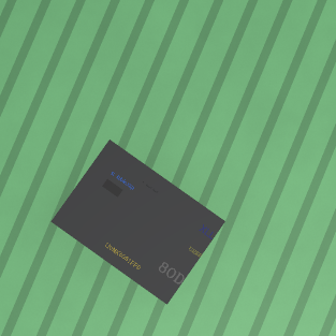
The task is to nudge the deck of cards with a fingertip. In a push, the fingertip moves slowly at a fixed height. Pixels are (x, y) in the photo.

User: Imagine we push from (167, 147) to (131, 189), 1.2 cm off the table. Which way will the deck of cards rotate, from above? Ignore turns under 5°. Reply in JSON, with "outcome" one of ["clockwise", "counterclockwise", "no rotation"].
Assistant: {"outcome": "counterclockwise"}
